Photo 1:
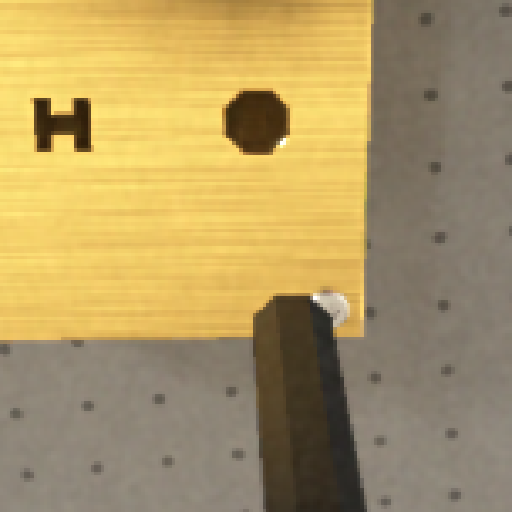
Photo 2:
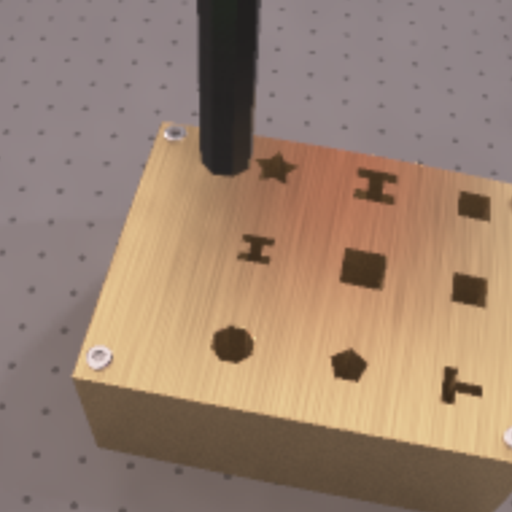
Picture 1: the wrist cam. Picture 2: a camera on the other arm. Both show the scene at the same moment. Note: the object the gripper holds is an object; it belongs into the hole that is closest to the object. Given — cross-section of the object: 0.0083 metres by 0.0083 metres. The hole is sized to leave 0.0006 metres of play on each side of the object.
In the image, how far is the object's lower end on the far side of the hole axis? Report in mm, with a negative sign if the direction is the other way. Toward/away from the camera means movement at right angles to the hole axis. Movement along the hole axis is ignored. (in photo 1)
1.3

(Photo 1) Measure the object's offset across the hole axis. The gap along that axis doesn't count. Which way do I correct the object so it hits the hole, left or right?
left

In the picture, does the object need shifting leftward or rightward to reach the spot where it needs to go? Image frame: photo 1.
It needs shifting leftward.
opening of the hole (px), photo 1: [256, 122]
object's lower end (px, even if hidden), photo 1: [291, 328]
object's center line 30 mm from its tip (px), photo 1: [309, 477]
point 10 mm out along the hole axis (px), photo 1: [259, 145]
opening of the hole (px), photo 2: [233, 343]
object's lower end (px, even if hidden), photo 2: [226, 159]
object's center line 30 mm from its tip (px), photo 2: [229, 19]
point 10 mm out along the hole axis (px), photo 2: [233, 321]
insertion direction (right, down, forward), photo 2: [0.01, 0.44, 0.90]
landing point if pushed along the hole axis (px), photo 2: [226, 348]
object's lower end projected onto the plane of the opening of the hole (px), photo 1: [268, 129]

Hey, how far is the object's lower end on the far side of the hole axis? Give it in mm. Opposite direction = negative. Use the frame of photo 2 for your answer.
-1.4

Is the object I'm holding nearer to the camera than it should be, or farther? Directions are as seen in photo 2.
It's nearer than it should be.
